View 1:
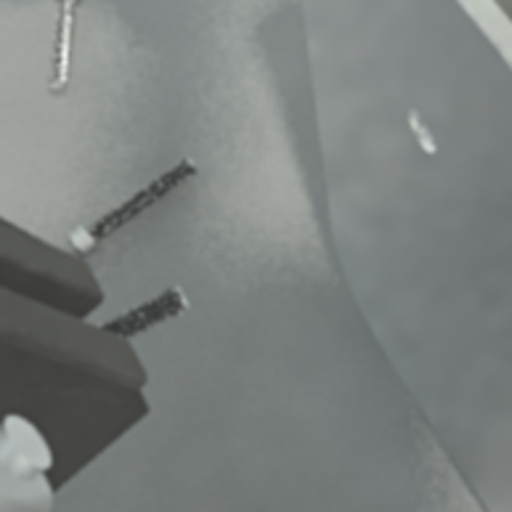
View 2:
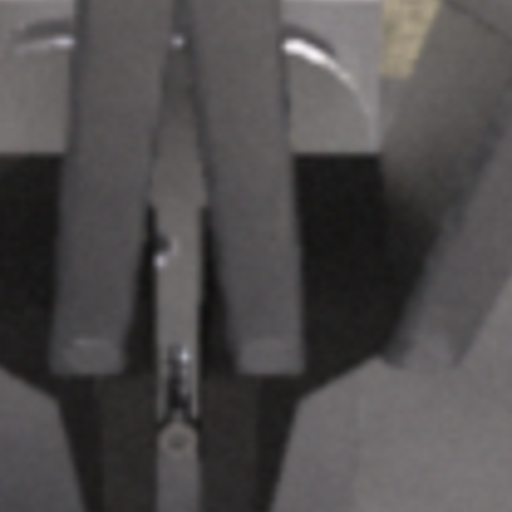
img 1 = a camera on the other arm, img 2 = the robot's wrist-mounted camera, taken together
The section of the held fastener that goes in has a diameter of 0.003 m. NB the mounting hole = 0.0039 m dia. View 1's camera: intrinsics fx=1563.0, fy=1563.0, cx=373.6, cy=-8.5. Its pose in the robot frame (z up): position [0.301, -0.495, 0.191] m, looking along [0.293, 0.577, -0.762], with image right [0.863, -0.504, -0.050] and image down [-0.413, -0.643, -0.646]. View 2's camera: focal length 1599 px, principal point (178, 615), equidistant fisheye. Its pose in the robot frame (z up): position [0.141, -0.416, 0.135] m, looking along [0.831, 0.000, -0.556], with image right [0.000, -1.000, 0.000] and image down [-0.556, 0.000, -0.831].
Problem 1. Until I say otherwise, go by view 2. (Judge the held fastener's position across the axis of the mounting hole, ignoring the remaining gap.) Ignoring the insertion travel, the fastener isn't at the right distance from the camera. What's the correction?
Bring it closer to the camera.
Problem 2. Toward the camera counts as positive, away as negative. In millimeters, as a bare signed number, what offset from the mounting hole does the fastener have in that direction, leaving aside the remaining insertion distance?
-2.8
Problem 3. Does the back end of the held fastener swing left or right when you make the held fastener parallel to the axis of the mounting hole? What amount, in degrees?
0 degrees
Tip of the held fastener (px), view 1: (182, 297)
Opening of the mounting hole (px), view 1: (421, 130)
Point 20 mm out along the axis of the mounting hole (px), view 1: (250, 218)
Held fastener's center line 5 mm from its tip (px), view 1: (136, 321)
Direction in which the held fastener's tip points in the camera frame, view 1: [0.86, -0.41, 0.29]
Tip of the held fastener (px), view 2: (178, 354)
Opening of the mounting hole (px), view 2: (158, 247)
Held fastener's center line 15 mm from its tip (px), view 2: (178, 409)
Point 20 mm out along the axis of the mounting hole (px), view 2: (156, 303)
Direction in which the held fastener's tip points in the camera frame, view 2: [0.00, -0.56, 0.83]
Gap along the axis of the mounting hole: 29.3 mm
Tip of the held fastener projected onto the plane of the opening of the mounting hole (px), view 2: (178, 266)
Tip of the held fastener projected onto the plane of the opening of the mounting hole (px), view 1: (435, 164)
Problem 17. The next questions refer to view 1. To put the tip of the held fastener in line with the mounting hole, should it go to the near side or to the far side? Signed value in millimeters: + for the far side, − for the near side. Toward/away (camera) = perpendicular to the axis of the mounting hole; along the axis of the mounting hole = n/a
-1.0
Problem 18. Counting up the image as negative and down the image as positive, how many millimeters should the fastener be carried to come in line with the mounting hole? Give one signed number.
-3.8 mm
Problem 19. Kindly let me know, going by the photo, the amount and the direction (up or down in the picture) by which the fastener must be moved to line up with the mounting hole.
Up, 3.8 mm
